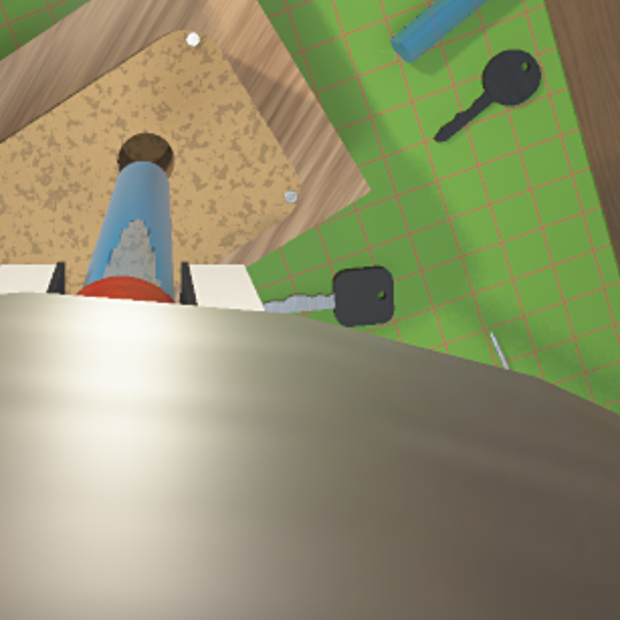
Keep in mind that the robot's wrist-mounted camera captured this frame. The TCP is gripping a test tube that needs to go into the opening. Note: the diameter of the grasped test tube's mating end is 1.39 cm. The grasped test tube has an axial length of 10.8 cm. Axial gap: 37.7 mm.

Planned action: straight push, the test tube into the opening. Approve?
Yes. It's lined up and straight, so guide it straight in.
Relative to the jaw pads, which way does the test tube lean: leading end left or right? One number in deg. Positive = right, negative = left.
2
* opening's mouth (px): (146, 161)
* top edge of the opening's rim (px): (146, 132)
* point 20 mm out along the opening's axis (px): (146, 173)
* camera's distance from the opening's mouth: 22.2 cm
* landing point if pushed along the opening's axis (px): (142, 161)
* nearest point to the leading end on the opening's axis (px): (147, 185)
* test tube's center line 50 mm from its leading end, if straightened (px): (144, 240)
